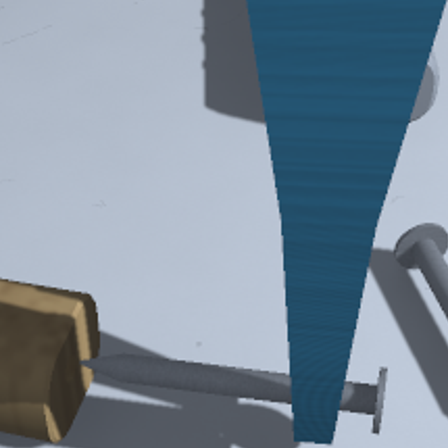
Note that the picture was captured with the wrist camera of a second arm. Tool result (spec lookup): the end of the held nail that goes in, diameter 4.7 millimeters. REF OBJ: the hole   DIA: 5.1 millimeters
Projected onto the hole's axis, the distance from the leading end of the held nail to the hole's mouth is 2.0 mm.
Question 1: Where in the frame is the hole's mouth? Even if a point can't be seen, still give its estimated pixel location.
[71, 368]

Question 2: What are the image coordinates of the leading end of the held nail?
[80, 362]

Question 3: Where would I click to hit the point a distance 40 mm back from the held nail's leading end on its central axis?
[329, 394]

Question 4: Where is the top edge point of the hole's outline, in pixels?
[73, 353]

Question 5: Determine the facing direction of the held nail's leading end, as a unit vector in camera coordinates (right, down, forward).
[-0.97, -0.12, 0.22]

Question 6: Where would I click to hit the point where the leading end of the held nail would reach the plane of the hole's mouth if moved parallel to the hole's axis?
[69, 360]

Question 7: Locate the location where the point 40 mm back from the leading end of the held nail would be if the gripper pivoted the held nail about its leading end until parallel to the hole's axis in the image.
[326, 408]

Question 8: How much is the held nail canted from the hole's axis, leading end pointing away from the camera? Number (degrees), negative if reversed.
-3

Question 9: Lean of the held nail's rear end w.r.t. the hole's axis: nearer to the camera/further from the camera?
Further

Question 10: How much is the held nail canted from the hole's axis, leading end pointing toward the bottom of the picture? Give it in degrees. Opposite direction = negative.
3

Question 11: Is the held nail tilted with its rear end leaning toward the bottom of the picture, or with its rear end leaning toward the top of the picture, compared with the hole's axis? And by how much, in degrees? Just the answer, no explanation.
Up, 3 deg

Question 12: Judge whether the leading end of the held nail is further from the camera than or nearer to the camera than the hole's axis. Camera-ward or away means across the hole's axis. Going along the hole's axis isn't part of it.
Nearer
